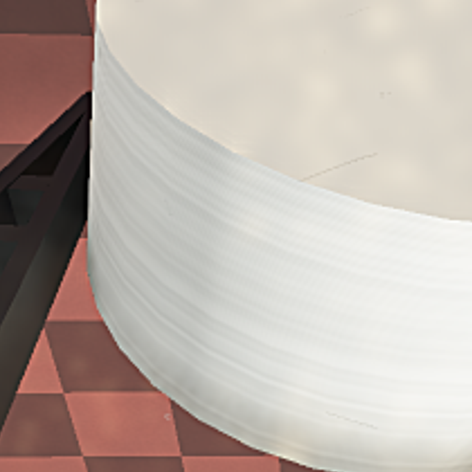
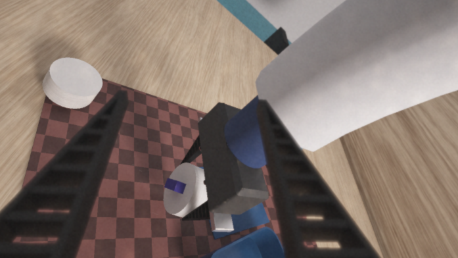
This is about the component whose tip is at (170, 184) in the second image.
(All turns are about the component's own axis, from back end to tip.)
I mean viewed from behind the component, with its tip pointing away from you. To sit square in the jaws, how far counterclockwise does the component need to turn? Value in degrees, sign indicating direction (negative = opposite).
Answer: -32
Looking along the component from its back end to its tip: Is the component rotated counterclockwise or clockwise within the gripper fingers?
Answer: counterclockwise
